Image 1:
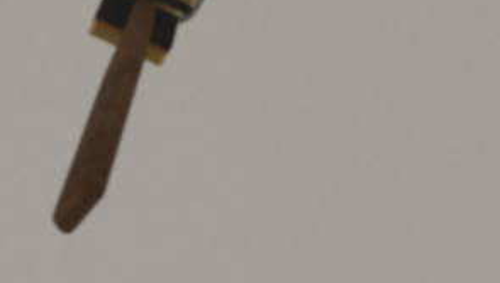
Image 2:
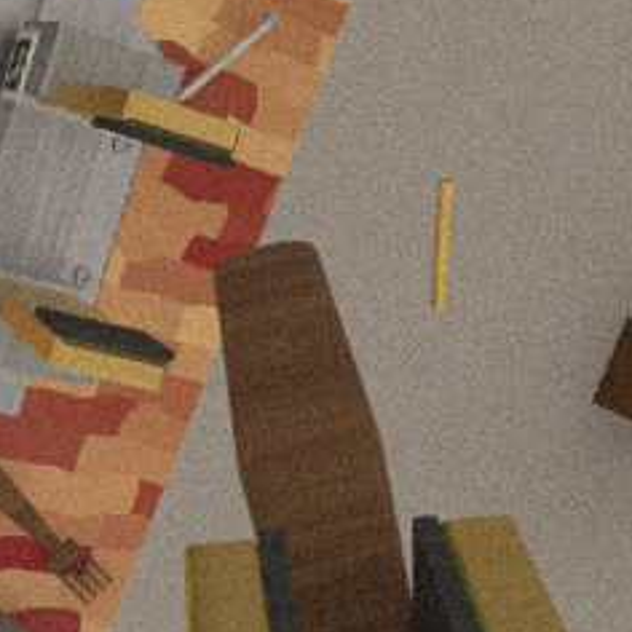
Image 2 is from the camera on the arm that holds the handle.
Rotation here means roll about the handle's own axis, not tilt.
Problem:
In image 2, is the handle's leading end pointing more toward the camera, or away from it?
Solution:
Away
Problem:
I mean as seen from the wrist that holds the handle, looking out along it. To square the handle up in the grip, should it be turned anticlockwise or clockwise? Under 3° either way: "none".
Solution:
Clockwise
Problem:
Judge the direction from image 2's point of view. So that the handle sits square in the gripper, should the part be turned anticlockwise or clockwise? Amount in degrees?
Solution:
9° clockwise
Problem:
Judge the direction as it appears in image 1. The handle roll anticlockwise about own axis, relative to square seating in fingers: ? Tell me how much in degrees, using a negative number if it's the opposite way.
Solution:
-9
